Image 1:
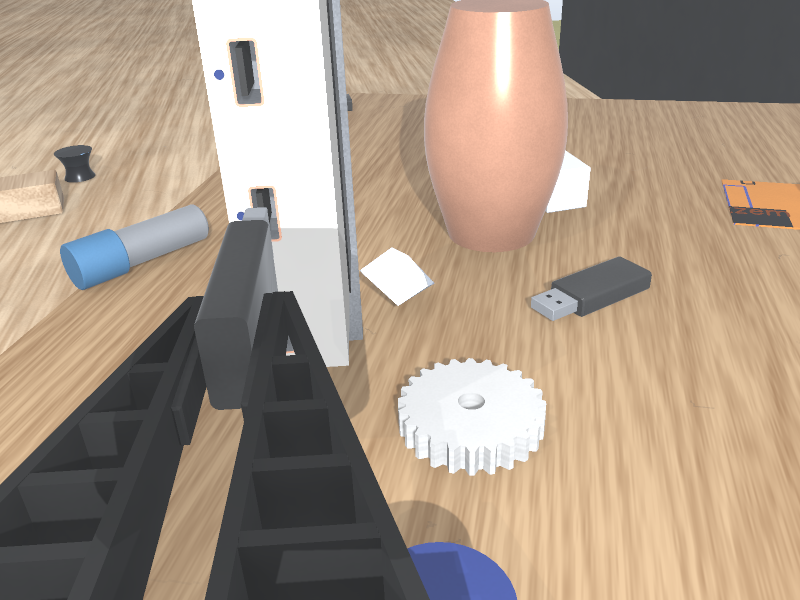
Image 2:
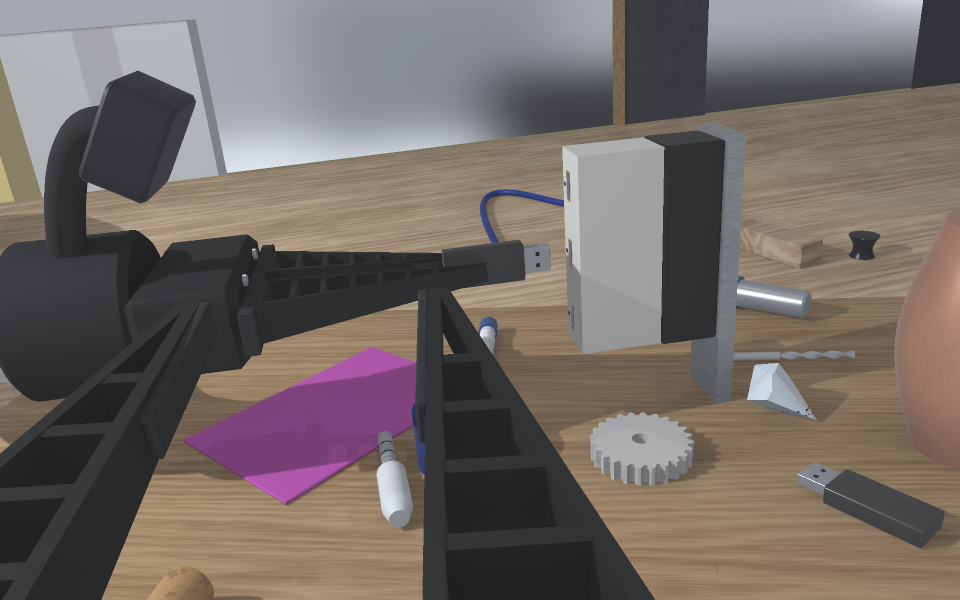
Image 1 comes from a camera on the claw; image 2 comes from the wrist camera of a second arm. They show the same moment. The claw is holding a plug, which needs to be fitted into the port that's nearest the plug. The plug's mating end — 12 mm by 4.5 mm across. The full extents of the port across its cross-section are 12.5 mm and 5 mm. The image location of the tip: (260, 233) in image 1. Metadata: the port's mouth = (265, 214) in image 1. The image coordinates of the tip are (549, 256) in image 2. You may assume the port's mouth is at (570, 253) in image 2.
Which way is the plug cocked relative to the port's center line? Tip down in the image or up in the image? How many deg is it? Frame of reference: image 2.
0.3° up
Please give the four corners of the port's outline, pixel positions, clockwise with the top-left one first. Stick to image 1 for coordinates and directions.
(250, 188), (273, 187), (279, 239), (257, 240)
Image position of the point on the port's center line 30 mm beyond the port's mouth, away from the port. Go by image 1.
(249, 279)
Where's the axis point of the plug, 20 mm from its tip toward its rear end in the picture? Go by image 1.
(248, 279)
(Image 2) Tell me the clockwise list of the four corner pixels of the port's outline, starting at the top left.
(568, 238), (571, 242), (572, 268), (569, 265)
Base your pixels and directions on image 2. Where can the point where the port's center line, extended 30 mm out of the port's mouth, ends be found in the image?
(505, 262)
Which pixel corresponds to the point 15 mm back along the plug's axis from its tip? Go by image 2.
(516, 260)
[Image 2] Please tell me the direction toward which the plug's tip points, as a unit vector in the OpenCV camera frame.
[0.98, -0.13, 0.12]
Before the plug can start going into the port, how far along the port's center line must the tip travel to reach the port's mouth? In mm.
10 mm
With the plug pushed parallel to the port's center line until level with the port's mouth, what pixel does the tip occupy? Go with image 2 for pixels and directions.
(570, 253)
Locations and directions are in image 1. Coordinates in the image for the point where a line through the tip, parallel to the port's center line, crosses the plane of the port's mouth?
(264, 214)
